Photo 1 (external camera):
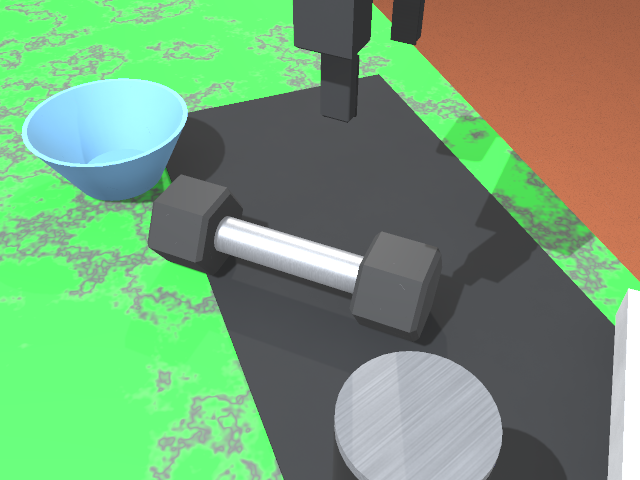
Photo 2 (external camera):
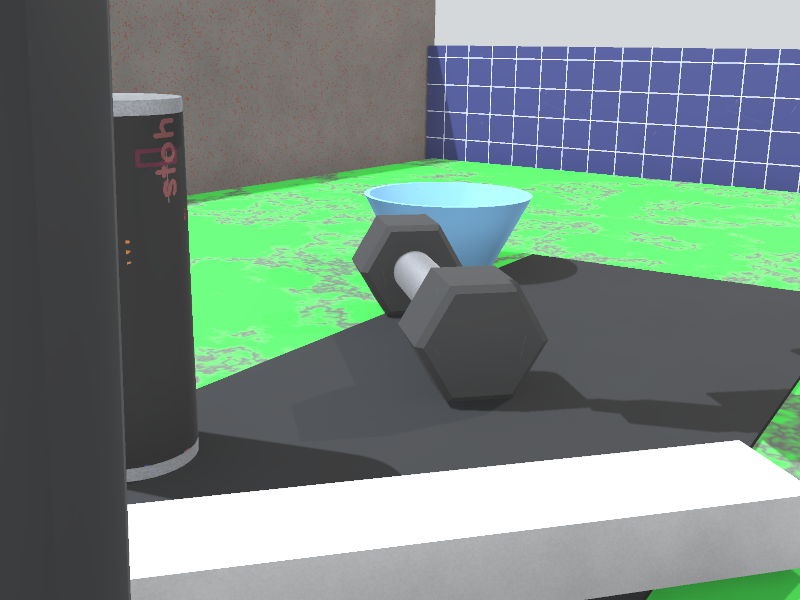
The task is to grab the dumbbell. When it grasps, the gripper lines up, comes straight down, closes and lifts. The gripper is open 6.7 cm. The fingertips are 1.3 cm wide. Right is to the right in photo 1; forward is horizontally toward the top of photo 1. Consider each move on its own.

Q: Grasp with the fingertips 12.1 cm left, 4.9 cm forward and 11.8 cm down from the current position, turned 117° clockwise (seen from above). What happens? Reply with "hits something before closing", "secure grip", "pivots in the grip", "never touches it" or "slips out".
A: never touches it

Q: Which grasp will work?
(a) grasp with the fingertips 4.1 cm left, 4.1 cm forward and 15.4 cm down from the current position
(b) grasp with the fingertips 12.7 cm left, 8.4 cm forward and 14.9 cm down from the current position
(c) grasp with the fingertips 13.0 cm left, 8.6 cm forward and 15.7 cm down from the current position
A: (a)

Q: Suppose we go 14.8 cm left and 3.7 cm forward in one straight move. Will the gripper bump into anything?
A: No.
